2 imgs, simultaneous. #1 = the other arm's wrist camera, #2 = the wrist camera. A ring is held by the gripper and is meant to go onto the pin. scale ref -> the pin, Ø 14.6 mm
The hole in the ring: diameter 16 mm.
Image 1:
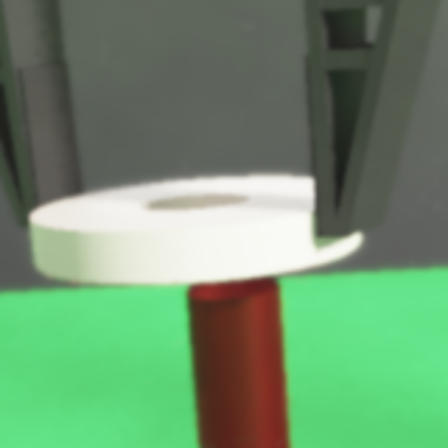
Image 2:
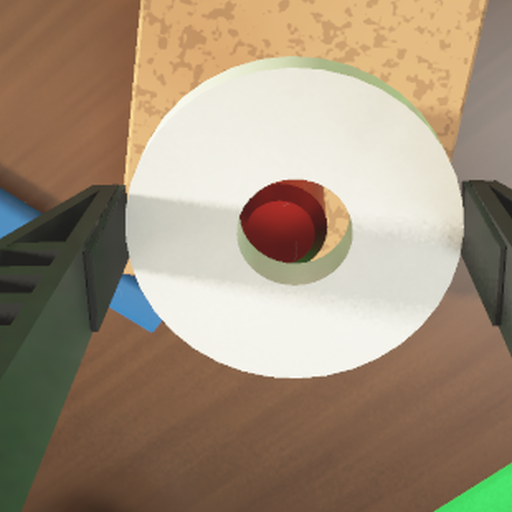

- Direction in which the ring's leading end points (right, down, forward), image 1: [0.07, 0.94, 0.33]
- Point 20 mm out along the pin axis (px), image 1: (222, 136)
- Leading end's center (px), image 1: (197, 250)
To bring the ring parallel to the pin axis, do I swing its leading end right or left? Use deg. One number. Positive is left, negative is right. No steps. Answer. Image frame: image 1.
0
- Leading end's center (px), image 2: (294, 213)
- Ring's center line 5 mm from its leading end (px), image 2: (294, 227)
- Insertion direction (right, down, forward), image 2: [-0.01, -0.36, 0.93]
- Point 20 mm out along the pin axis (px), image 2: (278, 296)
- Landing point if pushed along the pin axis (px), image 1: (200, 281)
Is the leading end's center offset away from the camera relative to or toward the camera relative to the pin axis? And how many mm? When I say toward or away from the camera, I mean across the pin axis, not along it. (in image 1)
2.9 mm toward
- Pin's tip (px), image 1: (232, 274)
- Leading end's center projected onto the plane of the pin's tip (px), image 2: (294, 202)
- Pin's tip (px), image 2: (279, 233)
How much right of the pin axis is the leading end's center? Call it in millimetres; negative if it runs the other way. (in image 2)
2.2
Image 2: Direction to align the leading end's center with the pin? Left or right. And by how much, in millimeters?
2.2 mm left
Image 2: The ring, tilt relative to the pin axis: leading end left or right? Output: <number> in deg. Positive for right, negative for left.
0
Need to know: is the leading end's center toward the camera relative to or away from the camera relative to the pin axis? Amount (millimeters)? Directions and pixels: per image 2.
5.1 mm toward
